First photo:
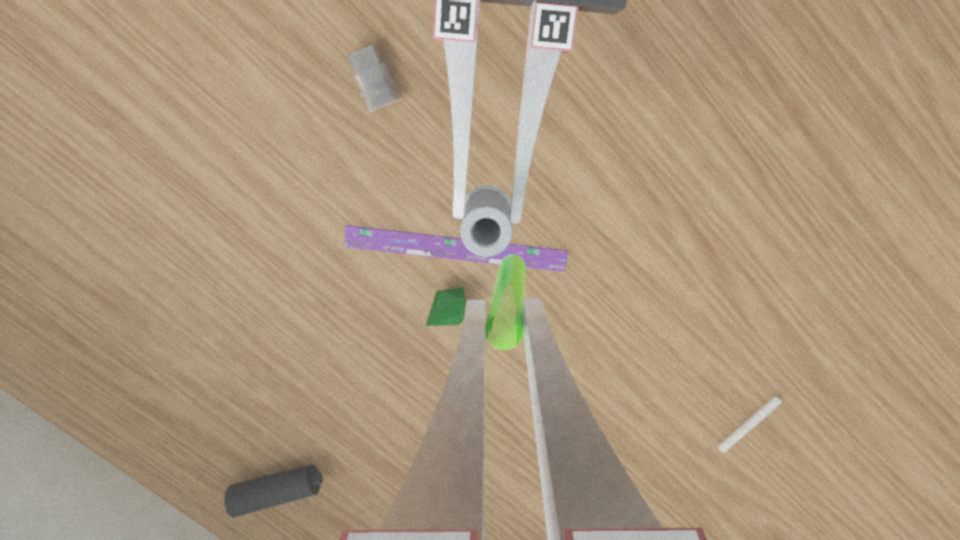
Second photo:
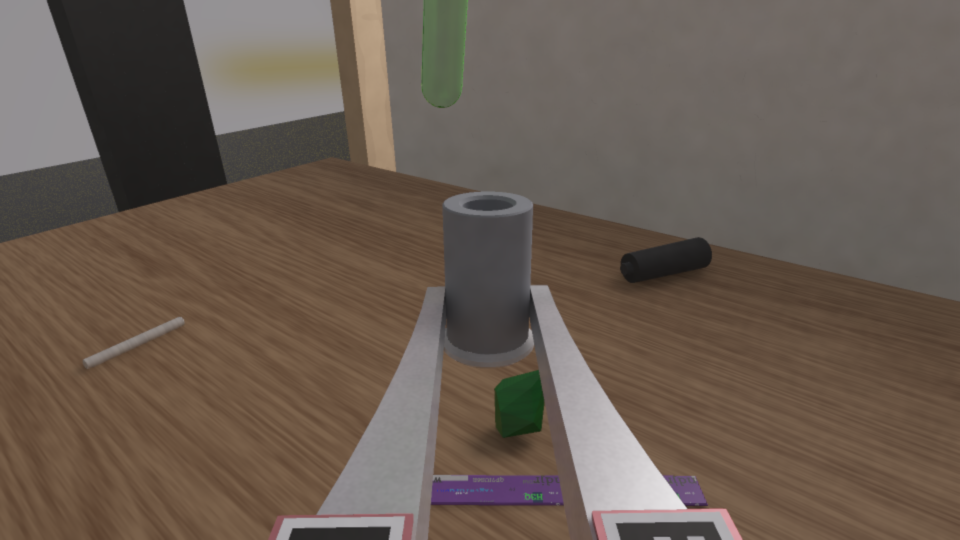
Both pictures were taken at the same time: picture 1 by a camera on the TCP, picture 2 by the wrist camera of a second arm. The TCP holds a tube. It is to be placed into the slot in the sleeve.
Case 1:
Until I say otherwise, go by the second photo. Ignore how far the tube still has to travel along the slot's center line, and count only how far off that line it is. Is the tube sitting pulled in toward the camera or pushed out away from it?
Pushed out away from the camera, 6 mm.
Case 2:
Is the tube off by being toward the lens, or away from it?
Away from the lens, 6 mm.
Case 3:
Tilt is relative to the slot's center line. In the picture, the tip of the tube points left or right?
left
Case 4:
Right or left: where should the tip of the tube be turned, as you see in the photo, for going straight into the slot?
right
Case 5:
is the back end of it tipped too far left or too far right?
right
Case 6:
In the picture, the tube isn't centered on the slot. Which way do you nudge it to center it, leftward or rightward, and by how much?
Rightward, 11 mm
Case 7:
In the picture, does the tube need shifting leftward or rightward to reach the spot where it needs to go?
It needs shifting rightward.
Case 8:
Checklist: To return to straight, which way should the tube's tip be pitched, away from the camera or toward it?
The tip should be pitched 7° toward the camera.
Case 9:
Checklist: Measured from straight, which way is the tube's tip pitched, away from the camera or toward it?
The tip is pitched 7° away from the camera.
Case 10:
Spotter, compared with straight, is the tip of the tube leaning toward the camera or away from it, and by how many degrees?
Away from the camera, 7°
